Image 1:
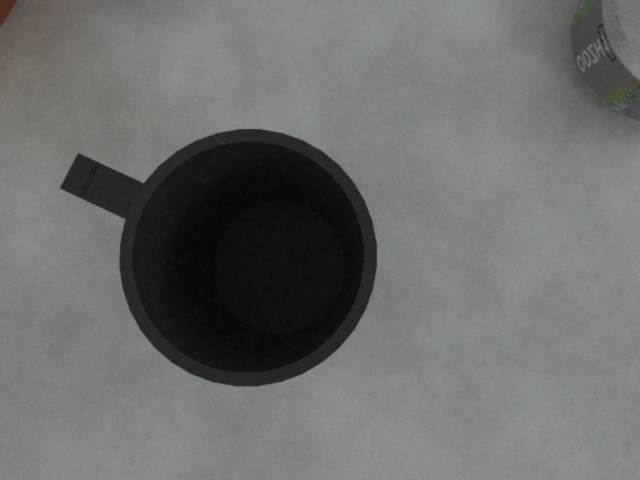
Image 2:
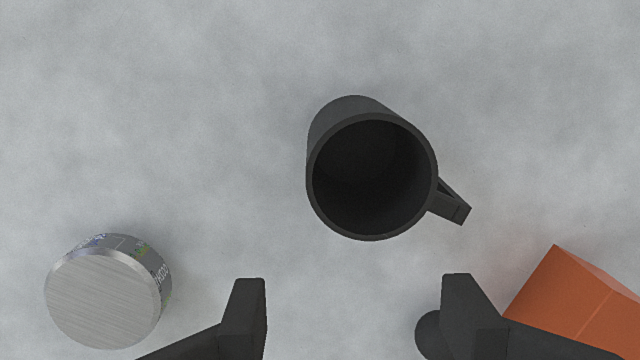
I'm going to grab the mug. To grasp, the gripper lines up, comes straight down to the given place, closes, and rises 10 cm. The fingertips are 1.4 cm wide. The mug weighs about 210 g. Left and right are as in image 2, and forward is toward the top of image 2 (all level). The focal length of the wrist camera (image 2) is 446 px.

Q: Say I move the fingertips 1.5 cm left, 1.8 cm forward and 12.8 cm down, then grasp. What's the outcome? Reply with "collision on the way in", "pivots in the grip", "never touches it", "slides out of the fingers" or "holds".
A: holds

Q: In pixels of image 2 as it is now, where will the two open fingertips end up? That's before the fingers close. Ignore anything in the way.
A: [260, 148] and [348, 146]

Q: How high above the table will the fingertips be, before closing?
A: 8.8 cm

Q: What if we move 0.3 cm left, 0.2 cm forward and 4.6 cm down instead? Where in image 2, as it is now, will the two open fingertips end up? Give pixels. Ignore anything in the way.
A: [269, 234] and [397, 231]
